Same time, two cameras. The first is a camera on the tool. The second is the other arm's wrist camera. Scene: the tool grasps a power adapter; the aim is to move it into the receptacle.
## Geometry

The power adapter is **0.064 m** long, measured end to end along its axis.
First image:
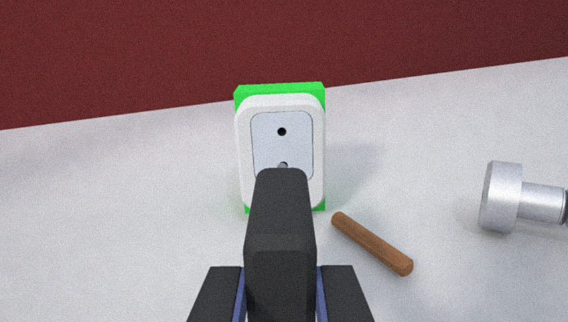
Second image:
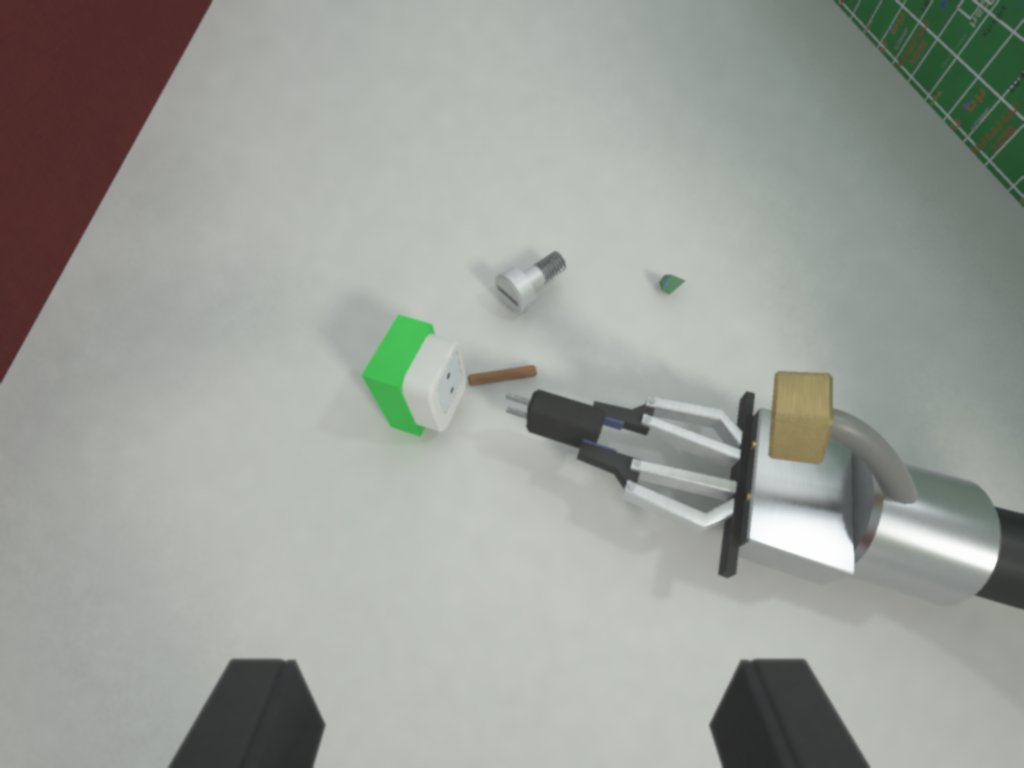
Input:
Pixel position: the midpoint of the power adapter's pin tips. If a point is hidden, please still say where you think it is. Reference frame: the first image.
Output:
(282, 187)
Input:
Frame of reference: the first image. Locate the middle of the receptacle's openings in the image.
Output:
(282, 149)
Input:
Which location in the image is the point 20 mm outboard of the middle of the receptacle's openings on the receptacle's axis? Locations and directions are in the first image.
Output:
(282, 163)
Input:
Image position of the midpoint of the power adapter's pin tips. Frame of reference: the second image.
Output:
(506, 402)
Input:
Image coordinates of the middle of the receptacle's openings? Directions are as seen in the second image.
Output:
(450, 383)
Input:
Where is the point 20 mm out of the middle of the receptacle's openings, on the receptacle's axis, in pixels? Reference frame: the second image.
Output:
(477, 391)
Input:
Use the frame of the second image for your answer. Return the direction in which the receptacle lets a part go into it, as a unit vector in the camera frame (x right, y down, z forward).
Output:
[-0.94, -0.29, 0.18]
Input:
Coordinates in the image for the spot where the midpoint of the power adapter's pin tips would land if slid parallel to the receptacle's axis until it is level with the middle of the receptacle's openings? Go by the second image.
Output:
(450, 385)
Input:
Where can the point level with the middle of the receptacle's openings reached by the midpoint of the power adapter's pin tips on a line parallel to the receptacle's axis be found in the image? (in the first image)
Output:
(283, 154)
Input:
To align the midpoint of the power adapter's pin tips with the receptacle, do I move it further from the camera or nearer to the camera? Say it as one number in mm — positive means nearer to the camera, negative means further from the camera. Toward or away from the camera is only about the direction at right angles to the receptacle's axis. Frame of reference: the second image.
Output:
2.6
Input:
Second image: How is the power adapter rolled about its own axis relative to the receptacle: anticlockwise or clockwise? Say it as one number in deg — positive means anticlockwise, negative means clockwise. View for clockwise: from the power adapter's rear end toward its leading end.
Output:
-2
